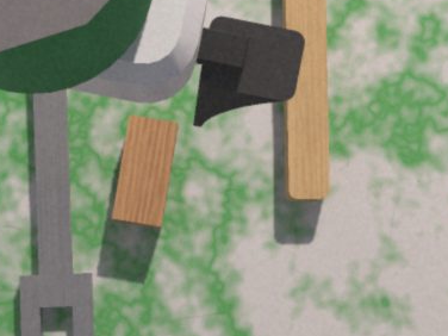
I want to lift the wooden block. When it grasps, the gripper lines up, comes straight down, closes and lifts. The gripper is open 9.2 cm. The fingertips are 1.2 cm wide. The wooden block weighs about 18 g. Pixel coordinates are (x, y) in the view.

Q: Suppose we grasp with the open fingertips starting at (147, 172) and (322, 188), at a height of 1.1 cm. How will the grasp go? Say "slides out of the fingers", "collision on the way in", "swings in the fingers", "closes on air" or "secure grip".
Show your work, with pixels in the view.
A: Way in: a finger hits the wooden block at (147, 160).
Answer: collision on the way in
